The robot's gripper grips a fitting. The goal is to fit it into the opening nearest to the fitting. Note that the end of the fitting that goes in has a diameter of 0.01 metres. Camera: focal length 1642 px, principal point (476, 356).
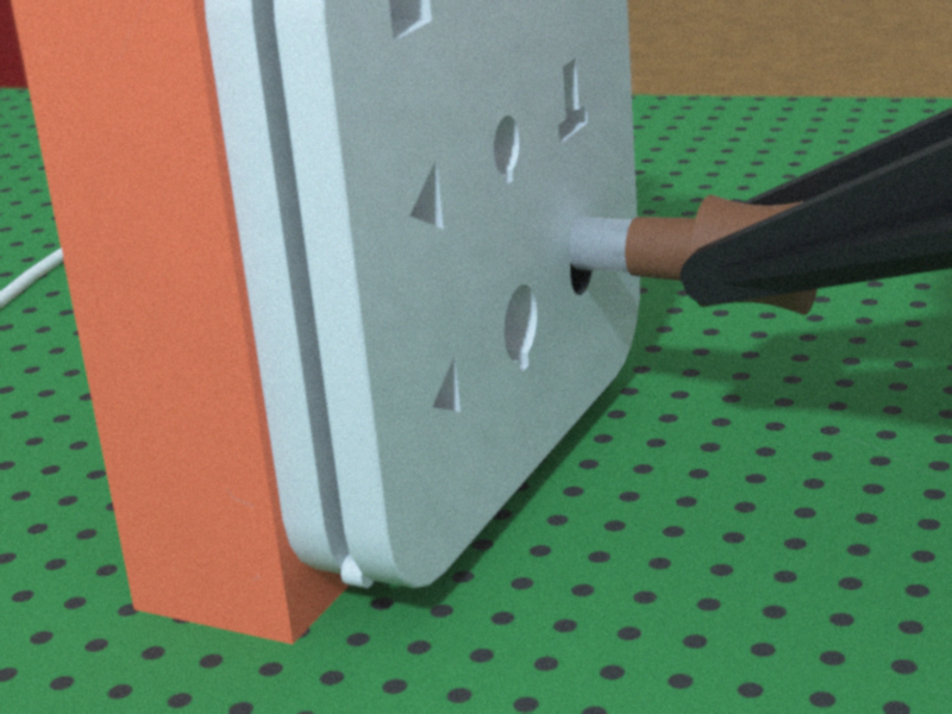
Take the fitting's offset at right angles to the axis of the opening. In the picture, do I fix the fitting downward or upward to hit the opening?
Fix it downward in the picture.
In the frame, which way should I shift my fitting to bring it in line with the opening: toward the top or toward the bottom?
bottom
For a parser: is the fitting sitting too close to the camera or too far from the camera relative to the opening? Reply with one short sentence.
It is too close to the camera.
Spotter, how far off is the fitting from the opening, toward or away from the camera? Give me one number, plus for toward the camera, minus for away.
+3.8 mm
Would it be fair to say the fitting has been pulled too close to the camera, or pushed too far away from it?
pulled
